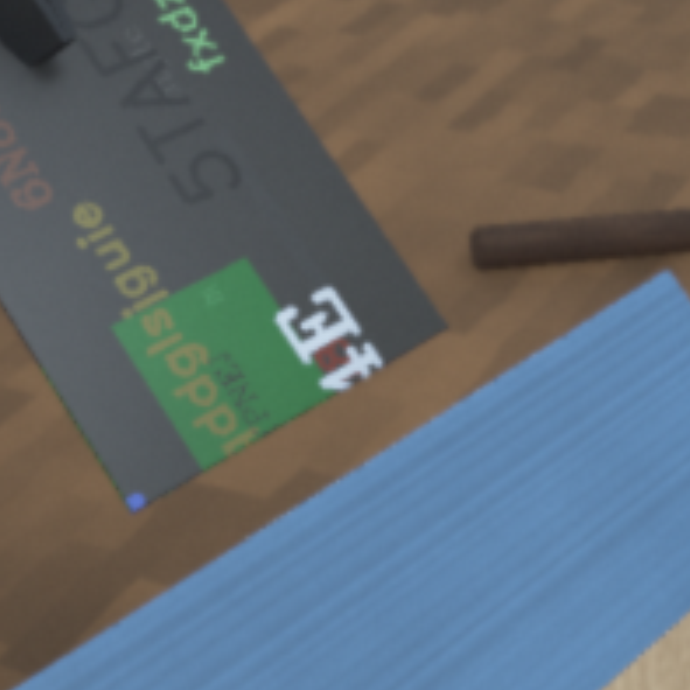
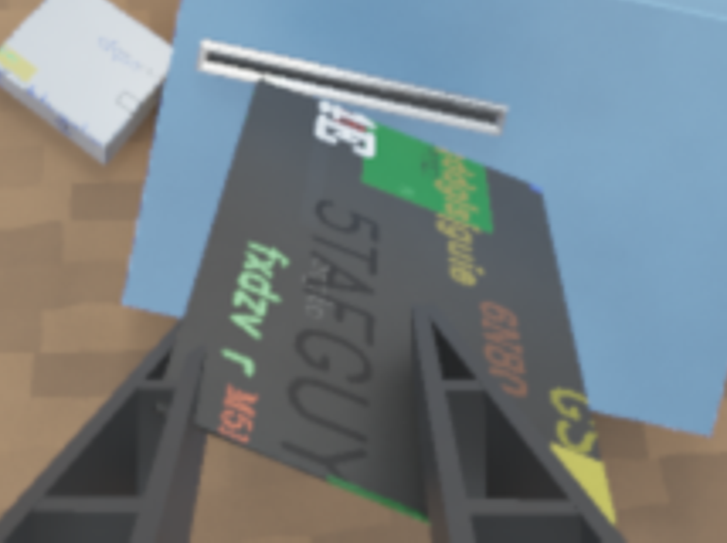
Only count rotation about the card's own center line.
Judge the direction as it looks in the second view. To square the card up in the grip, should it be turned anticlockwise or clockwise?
anticlockwise
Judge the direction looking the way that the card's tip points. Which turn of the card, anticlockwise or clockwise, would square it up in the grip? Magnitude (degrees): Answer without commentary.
anticlockwise, 21 degrees
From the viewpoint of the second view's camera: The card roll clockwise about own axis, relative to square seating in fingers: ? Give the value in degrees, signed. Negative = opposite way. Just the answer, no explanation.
21
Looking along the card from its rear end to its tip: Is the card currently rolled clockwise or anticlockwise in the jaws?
clockwise
